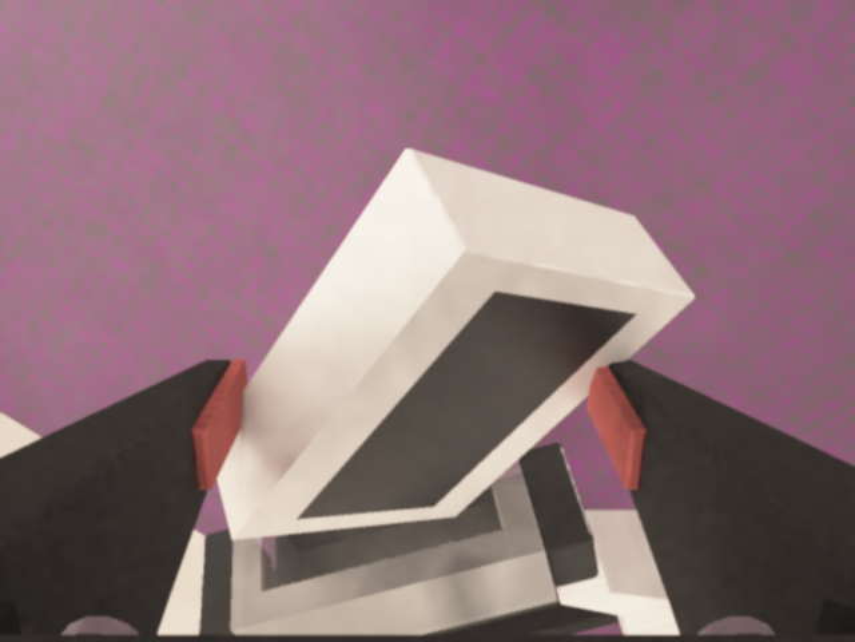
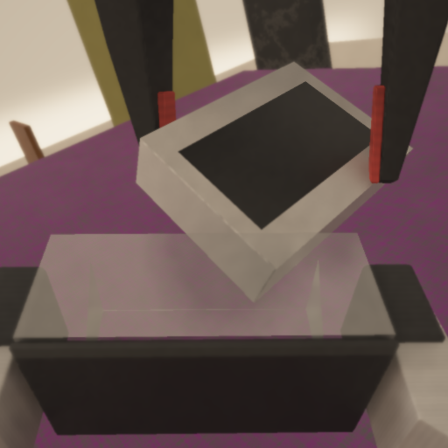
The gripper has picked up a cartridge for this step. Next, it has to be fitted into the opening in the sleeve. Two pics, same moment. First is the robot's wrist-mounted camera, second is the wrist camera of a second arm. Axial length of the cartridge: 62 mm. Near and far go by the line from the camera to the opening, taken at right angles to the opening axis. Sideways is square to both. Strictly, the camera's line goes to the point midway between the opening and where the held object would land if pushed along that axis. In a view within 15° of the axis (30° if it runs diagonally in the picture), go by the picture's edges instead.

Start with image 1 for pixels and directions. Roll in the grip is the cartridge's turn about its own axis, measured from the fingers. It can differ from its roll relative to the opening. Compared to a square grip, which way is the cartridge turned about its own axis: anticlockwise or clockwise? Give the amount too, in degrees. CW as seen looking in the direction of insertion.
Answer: anticlockwise, 25°
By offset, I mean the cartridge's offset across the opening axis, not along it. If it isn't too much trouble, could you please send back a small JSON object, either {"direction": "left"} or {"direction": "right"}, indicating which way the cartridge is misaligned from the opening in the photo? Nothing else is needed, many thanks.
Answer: {"direction": "left"}
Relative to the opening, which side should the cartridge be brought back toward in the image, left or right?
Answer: Right
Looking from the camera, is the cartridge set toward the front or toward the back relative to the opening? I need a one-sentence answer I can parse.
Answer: It is set toward the front.
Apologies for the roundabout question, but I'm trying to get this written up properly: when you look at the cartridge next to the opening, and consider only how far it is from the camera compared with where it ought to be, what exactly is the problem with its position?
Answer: It's too close to the camera
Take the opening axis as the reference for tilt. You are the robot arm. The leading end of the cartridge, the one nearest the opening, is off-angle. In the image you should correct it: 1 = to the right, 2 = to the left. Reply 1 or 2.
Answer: 1
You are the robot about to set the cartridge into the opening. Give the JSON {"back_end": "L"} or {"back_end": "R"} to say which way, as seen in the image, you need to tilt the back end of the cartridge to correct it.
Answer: {"back_end": "L"}
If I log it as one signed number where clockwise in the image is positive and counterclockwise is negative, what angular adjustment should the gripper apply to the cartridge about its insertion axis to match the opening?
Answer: 15°
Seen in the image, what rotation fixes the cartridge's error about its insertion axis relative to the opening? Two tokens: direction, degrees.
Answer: clockwise 15
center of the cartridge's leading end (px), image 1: (339, 483)
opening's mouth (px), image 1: (376, 515)
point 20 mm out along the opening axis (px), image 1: (345, 460)
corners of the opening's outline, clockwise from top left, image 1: (263, 505), (481, 448), (501, 527), (263, 588)
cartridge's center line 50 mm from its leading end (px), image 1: (510, 291)
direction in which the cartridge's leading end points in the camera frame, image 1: [-0.53, 0.65, 0.55]
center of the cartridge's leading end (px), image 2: (195, 220)
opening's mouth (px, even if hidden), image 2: (204, 283)
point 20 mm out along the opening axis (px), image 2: (204, 218)
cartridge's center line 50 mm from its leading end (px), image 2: (316, 138)
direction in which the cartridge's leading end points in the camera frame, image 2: [-0.71, 0.47, -0.53]
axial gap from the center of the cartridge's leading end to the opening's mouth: 17.1 mm
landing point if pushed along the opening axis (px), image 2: (194, 276)
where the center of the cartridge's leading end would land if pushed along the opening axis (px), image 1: (367, 529)
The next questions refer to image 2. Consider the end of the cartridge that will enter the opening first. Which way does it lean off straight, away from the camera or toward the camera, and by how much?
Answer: Away from the camera, 2°
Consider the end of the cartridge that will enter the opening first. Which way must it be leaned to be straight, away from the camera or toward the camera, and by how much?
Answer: Toward the camera, 2°
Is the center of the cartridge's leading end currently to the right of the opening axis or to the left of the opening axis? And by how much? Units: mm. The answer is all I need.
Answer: left, 2.1 mm
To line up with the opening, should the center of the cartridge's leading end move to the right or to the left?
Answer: right
